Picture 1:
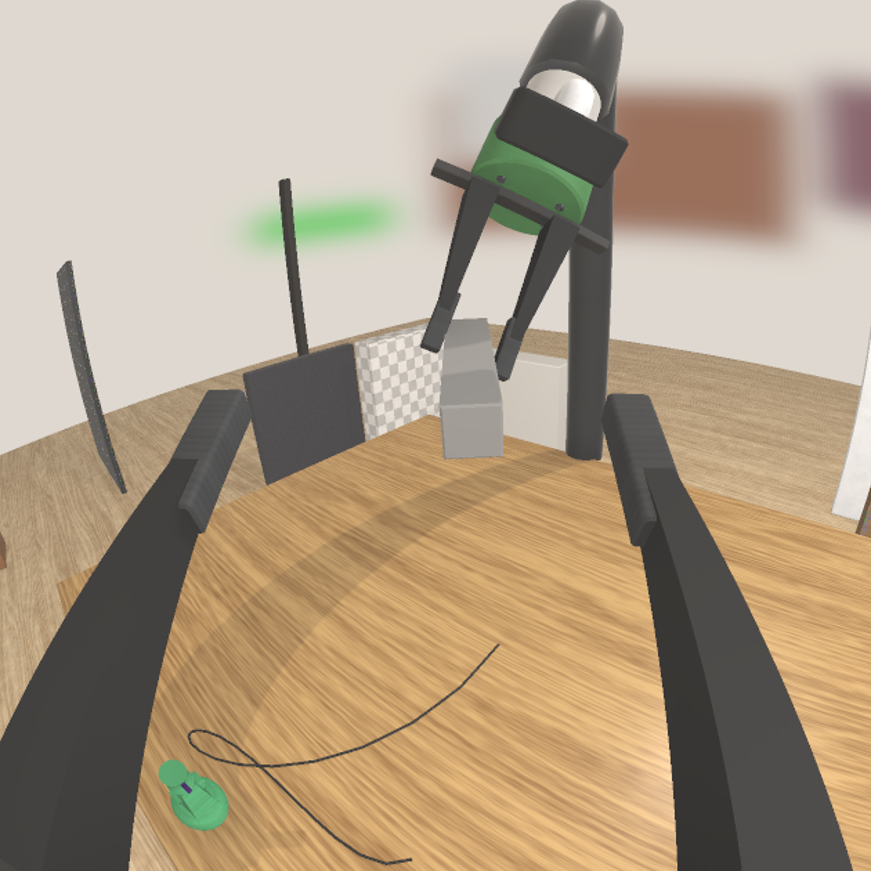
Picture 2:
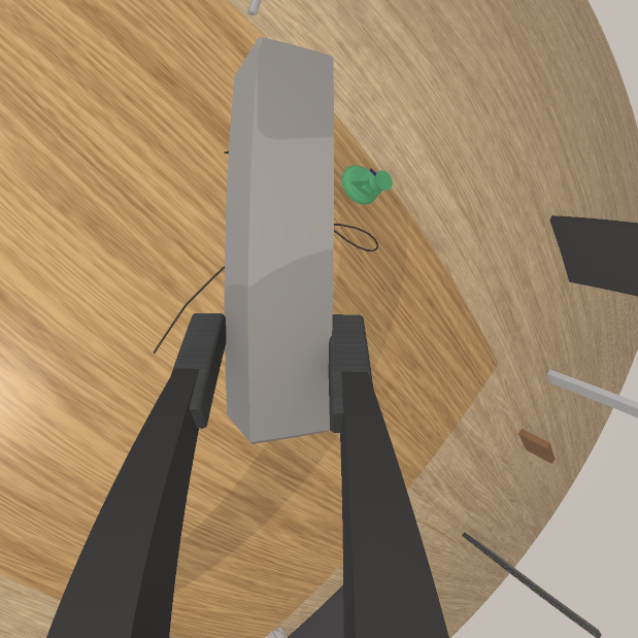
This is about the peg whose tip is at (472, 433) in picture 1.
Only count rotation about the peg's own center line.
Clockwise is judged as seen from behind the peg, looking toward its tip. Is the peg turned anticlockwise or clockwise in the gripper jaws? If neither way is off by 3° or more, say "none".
clockwise

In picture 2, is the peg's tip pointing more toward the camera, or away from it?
away

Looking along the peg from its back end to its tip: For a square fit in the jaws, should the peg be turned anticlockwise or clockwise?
anticlockwise

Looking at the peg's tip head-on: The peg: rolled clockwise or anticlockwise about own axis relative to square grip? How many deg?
27.2° anticlockwise
